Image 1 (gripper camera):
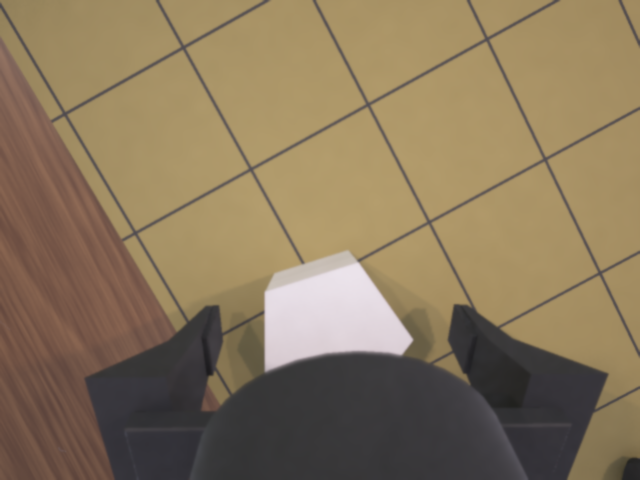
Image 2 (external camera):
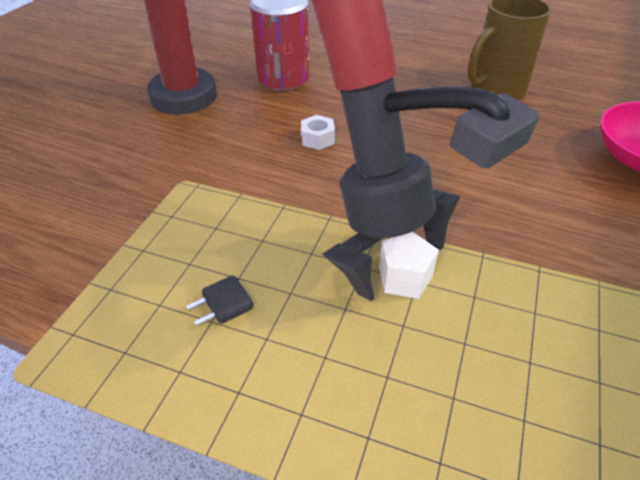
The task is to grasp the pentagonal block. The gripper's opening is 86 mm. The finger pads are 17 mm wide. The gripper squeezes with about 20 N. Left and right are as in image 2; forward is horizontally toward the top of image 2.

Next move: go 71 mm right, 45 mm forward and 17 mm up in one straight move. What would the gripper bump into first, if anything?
The pentagonal block
